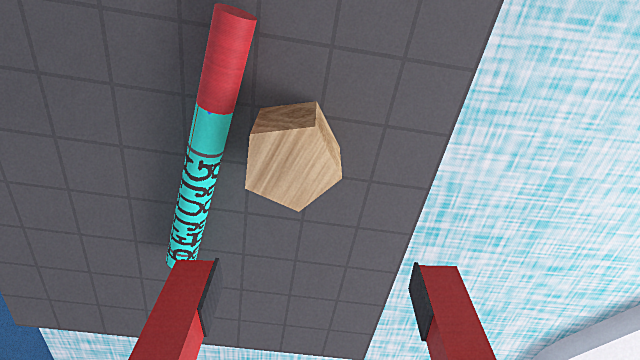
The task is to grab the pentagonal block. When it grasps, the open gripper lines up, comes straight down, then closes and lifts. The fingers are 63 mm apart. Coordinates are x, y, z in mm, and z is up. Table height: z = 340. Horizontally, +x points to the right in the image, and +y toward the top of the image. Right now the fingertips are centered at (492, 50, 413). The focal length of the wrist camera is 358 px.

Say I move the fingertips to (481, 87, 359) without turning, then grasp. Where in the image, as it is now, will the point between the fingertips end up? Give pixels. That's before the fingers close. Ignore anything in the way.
(291, 106)

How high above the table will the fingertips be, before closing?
19 mm

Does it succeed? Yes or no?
No

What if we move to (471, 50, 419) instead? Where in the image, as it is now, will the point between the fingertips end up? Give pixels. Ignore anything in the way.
(250, 285)

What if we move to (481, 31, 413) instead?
(286, 308)

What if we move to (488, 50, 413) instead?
(306, 273)

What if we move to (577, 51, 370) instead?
(515, 197)

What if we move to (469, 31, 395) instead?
(262, 271)

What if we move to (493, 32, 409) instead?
(319, 299)

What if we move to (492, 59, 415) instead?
(316, 255)

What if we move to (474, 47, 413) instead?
(264, 278)
